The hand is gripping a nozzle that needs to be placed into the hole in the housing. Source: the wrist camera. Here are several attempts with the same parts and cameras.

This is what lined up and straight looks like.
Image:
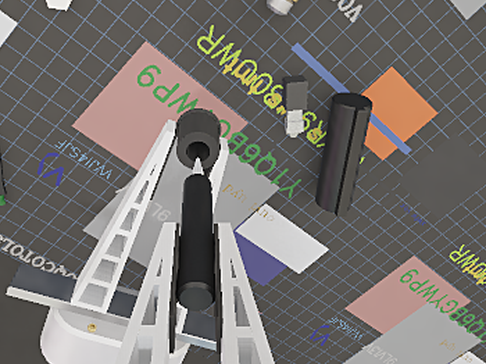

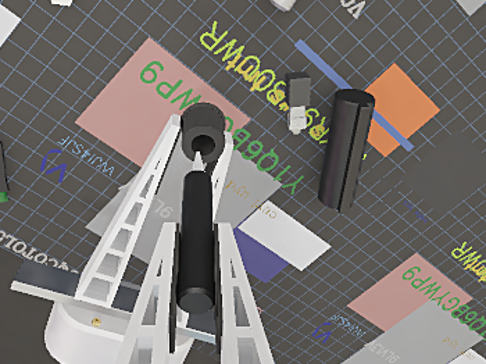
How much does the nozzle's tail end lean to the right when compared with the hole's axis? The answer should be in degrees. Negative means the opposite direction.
0
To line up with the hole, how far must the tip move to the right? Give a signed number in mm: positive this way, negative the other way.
+2.3
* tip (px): (198, 152)

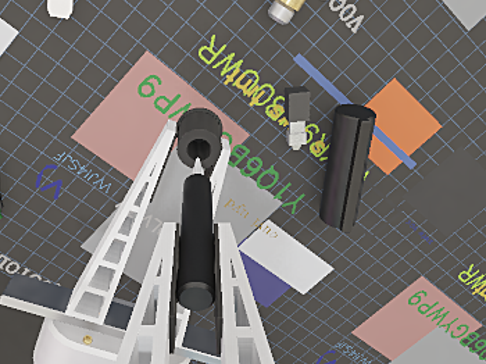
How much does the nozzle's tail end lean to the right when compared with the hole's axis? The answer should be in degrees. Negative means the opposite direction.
0
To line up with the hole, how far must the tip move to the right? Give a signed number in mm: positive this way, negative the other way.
+0.4
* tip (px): (197, 159)

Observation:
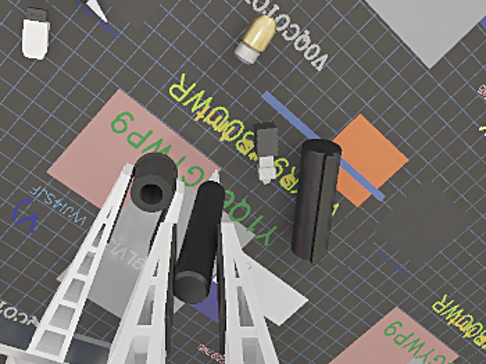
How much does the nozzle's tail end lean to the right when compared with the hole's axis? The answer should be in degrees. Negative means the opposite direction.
-8
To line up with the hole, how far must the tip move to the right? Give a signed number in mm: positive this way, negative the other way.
-29.6
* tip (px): (216, 171)

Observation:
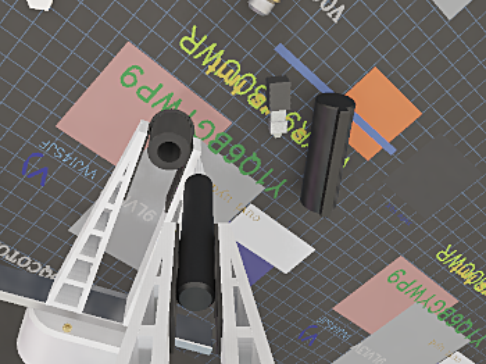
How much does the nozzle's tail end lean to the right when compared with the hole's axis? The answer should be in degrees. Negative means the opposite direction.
-1
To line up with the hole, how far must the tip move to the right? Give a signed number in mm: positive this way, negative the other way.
-14.1
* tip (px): (199, 159)

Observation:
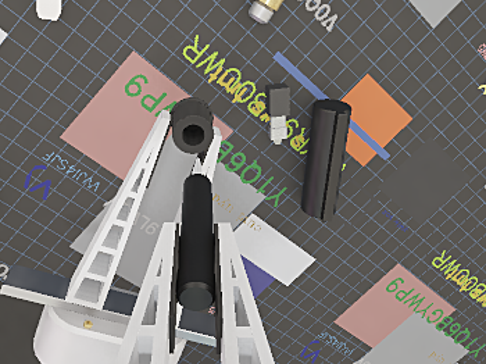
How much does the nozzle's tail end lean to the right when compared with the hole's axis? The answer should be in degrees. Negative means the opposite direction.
-4
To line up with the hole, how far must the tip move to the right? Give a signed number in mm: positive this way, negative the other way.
-1.0
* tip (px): (197, 159)
